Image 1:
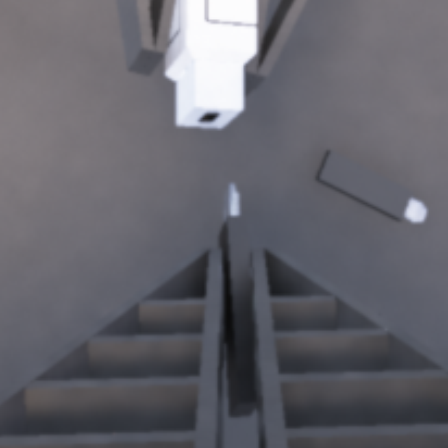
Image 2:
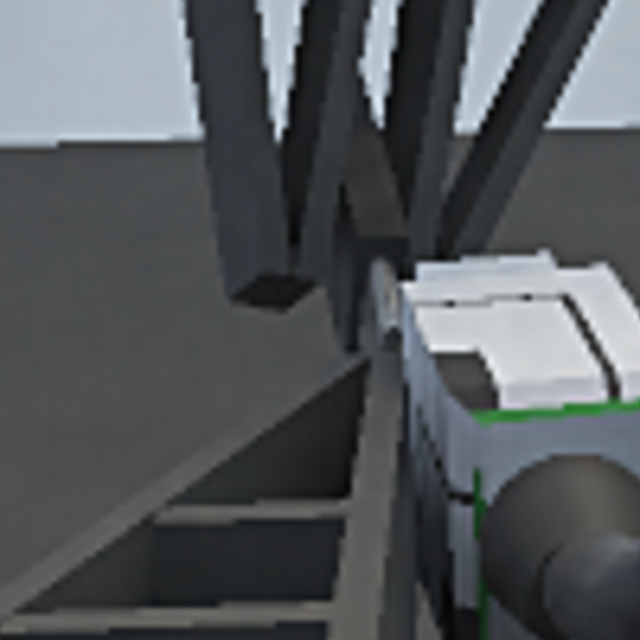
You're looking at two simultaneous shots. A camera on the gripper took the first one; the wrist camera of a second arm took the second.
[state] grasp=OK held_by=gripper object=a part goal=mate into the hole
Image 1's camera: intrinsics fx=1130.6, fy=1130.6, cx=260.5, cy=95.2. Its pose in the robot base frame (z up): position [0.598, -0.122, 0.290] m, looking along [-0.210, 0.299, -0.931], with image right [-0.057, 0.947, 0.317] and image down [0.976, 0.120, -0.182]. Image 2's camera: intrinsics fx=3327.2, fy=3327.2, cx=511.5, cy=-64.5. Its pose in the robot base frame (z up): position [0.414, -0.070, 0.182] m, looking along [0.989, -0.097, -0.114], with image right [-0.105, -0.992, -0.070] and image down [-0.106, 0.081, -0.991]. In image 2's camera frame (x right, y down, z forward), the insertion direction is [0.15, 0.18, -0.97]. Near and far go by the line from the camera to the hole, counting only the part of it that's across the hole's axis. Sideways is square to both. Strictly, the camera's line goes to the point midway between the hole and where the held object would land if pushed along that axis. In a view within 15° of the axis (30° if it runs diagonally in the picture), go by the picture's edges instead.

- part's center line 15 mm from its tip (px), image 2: (355, 220)
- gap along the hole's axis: 9.2 mm
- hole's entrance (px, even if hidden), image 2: (486, 362)
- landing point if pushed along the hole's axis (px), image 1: (229, 123)
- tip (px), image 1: (229, 188)
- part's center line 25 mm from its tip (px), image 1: (241, 371)
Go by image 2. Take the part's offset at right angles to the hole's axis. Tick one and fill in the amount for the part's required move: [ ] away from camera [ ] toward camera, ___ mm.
Toward camera, 1.0 mm
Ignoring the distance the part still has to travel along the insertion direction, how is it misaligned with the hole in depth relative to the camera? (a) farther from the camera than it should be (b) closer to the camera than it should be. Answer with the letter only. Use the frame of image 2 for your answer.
a
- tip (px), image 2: (390, 357)
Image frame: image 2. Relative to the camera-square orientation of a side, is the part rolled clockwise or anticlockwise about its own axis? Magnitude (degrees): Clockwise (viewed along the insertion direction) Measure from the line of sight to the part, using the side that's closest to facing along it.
anticlockwise, 18.0°
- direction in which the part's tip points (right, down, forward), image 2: [0.16, 0.38, -0.91]
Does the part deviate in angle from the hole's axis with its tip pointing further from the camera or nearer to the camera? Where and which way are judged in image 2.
further
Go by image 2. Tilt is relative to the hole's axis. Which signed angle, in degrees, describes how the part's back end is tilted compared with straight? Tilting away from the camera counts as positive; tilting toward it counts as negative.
-11.4°
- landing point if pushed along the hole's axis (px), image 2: (412, 416)
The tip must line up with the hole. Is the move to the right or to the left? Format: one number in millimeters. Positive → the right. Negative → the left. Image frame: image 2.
4.2
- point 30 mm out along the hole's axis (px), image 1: (207, 343)
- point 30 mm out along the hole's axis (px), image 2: (409, 199)
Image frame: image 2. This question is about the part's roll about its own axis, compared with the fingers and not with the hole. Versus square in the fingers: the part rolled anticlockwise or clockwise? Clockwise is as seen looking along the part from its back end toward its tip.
clockwise
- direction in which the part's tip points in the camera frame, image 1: [-0.07, -0.89, 0.46]
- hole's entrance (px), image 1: (208, 117)
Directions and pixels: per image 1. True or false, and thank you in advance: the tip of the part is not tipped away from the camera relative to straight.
False
